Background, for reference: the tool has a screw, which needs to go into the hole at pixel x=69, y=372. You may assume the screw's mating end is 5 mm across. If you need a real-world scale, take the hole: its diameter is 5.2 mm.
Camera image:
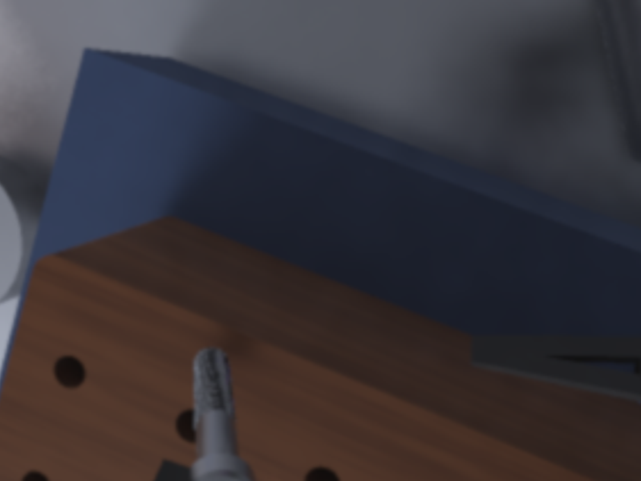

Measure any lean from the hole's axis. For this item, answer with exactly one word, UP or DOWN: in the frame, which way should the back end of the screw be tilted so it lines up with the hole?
UP

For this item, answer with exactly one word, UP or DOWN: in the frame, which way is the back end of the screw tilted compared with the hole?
DOWN

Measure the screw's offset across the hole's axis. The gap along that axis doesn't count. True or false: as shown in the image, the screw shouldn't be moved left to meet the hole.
False

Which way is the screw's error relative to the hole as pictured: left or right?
Right

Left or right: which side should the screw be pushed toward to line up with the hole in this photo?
left

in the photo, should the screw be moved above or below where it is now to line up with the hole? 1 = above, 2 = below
2

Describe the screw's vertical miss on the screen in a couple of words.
Too far up

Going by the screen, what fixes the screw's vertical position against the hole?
Bring it lower

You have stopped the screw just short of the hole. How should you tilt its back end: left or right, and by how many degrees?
Left, 18°
